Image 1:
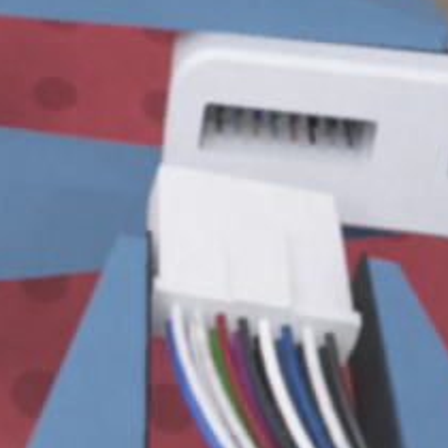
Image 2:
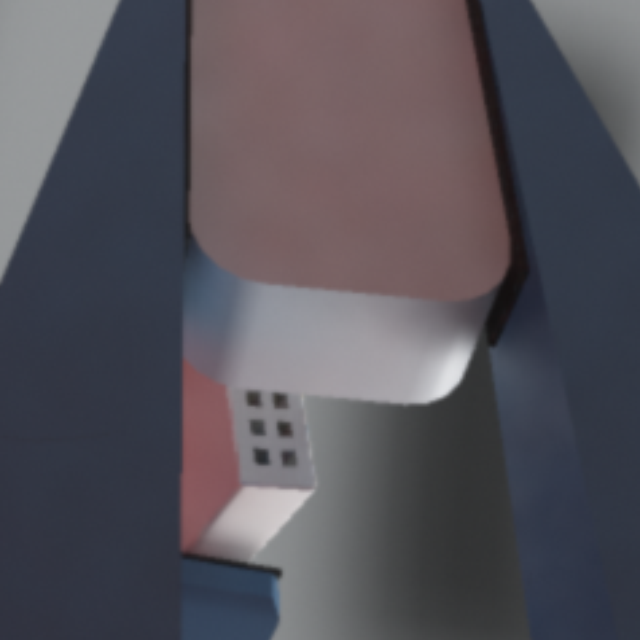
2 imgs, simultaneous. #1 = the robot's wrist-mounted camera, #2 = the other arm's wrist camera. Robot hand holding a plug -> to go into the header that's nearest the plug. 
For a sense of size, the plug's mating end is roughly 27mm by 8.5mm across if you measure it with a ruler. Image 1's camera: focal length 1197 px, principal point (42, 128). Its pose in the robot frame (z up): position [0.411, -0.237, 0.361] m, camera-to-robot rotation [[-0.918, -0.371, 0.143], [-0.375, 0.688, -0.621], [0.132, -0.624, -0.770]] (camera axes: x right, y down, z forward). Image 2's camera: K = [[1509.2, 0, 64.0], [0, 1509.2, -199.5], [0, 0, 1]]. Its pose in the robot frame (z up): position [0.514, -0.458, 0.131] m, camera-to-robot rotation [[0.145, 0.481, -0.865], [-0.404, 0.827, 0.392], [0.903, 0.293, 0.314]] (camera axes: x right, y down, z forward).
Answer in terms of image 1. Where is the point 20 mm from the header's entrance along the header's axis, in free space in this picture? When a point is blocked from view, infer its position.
(294, 200)

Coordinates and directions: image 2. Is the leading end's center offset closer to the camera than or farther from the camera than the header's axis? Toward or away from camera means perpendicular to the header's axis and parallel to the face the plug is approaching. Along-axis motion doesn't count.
Closer

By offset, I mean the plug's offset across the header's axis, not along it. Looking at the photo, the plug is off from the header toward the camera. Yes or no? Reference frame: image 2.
Yes

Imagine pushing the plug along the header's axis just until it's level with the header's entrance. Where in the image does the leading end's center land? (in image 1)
(239, 156)

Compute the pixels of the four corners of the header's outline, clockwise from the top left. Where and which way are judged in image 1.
(204, 101), (379, 121), (368, 169), (197, 150)

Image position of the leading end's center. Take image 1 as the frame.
(241, 199)

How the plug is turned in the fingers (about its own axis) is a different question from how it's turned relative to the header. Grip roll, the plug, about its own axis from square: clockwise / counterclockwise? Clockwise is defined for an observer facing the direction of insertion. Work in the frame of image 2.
Clockwise

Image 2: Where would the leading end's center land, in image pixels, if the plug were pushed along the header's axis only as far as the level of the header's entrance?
(279, 287)

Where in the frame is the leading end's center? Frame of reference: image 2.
(261, 358)

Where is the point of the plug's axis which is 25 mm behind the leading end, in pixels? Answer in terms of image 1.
(249, 324)

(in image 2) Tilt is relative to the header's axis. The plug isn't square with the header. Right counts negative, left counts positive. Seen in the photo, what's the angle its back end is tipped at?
12°

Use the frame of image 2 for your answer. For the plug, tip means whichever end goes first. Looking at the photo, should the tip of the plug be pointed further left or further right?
It should be pointed further left.

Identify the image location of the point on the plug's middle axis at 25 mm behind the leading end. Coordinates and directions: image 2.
(189, 456)

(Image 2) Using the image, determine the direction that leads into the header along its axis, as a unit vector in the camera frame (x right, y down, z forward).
[0.06, -0.77, -0.63]

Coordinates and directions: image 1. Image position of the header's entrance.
(286, 135)

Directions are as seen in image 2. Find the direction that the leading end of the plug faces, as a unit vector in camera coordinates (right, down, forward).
[0.25, -0.71, -0.66]

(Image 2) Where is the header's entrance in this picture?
(321, 234)

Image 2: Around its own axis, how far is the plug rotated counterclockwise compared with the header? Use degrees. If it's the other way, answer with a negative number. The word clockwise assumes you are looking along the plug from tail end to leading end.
-7

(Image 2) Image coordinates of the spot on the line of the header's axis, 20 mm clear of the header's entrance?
(292, 339)

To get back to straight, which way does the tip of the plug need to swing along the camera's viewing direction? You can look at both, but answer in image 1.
Away from the camera

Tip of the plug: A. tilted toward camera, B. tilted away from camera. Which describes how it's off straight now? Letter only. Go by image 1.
A
